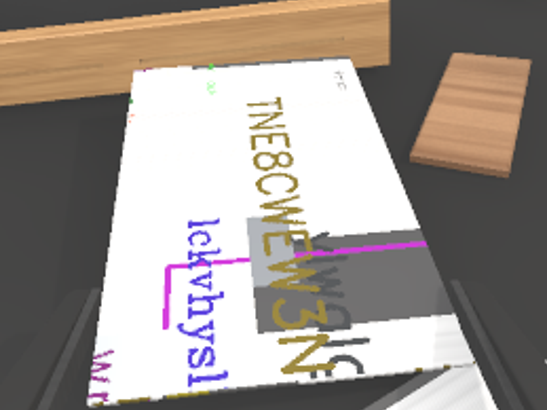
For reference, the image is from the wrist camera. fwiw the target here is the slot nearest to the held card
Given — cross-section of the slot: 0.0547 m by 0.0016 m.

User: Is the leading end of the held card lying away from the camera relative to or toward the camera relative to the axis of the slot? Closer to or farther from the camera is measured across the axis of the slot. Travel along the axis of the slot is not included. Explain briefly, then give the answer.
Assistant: Leading end at (243,63), slot at (241,50)
Gap along the axis ≈ 9.8 mm
Pushed straight in, it lands at (243,47)
Its miss has a component of 3.8 px toward the camera
Scale that way ≈ 3.41 px/mm
Offset = 3.8 / 3.41 = 1.1 mm
Final answer: toward
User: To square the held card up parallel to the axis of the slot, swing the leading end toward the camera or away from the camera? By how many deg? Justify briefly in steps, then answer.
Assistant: If it were straight, the held card would be seen about 27° from end-on
It's seen about 31° from end-on
Its back end leans 31 - 27 = 4° away from the camera, so its leading end points toward the camera
Final answer: away, 4 degrees
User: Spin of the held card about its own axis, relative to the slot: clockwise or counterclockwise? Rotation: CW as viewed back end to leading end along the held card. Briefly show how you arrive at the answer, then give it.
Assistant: Across its leading end, its midline runs from (140,70) to (343,57)
Matched to the slot, that would run from (141,77) to (343,50)
So it's rolled about 5° clockwise
Final answer: clockwise
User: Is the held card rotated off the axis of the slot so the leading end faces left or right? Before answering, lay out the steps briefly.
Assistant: Leading end at (243,63)
50 mm back along its center line: (261,202)
If it were straight, that would be at (242,188)
The difference has a component of 19.3 px right
At about 5.43 px/mm, that's 19.3 / 5.43 = 3.6 mm
Its back end leans asin(3.6 / 50) = 4° that way, so its leading end points left
Final answer: left
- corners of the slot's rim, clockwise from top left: (142,58), (341,37), (341,42), (143,64)
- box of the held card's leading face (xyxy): [140, 55, 343, 72]
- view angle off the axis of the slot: 26 degrees
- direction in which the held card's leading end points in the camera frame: [-0.10, -0.57, 0.82]
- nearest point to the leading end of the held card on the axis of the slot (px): (241,67)
